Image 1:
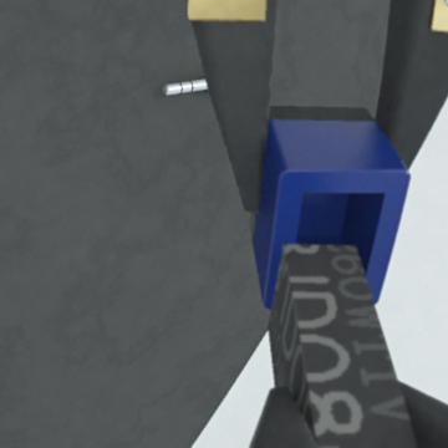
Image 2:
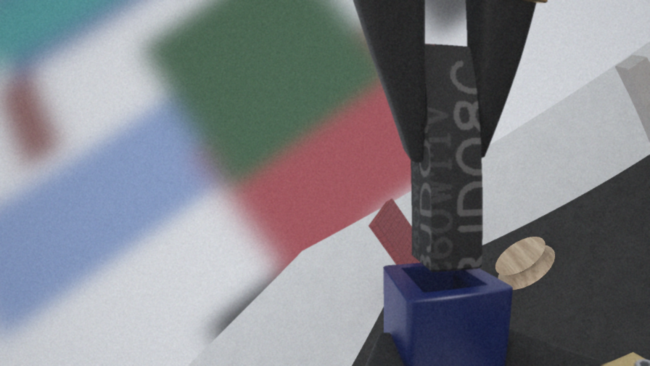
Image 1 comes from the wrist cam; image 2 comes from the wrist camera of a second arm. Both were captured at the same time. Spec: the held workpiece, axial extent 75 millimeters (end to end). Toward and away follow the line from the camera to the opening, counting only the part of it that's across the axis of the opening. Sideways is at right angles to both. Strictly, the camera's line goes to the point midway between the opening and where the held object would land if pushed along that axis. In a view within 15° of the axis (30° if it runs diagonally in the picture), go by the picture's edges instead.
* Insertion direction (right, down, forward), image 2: [0.04, 1.00, -0.01]
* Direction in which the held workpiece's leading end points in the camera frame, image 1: [0.05, -0.46, 0.89]
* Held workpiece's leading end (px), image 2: (443, 262)
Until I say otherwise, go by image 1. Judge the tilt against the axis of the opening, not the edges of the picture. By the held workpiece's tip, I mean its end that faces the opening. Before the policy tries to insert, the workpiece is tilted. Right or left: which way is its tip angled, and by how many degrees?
Right, 2 degrees
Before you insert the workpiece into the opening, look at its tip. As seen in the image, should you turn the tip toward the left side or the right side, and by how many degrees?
The left side, 2 degrees
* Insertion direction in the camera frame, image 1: [0.03, -0.45, 0.89]
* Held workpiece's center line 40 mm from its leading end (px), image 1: (334, 413)
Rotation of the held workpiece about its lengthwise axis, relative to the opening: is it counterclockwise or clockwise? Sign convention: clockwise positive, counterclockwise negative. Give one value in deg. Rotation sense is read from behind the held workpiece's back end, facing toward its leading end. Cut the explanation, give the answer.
1
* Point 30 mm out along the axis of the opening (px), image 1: (364, 331)
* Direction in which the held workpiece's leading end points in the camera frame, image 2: [0.02, 1.00, -0.02]
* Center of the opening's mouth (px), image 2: (440, 275)
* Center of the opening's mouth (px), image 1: (335, 246)
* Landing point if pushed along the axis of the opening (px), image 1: (308, 283)
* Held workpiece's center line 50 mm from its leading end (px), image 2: (441, 123)
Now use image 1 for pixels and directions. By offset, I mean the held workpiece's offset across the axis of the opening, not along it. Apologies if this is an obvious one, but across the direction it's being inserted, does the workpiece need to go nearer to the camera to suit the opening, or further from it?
nearer
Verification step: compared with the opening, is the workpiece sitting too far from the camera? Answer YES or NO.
YES
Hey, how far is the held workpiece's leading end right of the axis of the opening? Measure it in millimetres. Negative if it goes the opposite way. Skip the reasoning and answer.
-9.2
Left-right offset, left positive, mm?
9.2 mm
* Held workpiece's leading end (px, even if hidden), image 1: (309, 286)
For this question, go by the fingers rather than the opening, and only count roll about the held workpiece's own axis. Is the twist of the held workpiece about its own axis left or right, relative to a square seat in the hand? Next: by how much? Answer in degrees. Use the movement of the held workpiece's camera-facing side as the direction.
Right, 1°
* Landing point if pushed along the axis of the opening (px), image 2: (443, 266)
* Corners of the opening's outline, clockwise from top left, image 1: (303, 192), (385, 192), (361, 291), (287, 293)
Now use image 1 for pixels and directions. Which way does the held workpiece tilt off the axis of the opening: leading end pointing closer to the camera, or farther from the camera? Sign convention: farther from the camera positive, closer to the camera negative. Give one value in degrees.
0
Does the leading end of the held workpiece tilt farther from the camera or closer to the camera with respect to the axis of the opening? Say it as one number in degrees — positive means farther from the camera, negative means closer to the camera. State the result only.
0
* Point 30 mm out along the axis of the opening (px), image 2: (439, 183)
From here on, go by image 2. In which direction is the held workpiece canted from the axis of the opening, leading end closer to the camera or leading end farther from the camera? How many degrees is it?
Closer, 1°
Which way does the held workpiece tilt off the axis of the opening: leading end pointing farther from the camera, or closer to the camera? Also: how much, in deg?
Closer, 1°
